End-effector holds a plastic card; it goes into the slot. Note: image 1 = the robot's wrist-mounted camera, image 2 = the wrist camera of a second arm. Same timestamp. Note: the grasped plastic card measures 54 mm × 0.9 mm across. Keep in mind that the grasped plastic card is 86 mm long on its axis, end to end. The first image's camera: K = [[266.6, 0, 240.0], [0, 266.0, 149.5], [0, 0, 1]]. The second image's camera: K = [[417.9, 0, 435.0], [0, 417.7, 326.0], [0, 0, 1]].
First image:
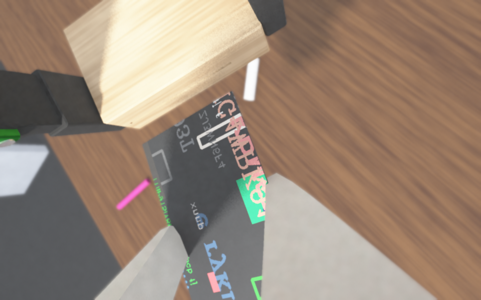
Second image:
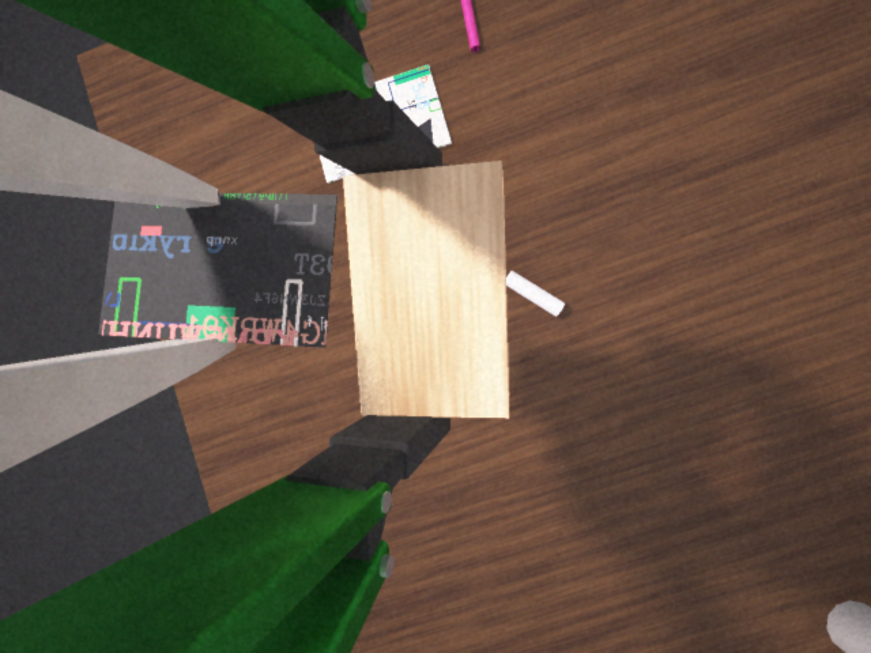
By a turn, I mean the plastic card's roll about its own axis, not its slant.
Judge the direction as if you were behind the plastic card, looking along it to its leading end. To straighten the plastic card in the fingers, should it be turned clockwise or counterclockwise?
clockwise
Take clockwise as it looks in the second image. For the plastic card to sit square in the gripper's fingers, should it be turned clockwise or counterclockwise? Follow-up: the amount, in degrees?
counterclockwise, 13 deg
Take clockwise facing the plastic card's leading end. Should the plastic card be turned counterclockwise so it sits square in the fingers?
yes
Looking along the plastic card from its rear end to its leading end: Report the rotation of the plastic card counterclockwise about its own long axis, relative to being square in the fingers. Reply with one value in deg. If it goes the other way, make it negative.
+13
